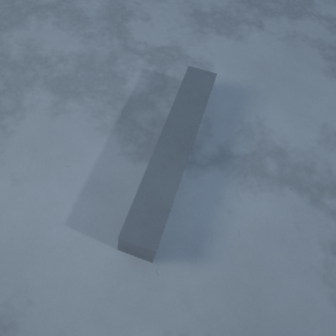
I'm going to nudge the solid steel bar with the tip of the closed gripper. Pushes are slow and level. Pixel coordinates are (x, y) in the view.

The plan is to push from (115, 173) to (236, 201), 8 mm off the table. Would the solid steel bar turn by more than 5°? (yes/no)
yes
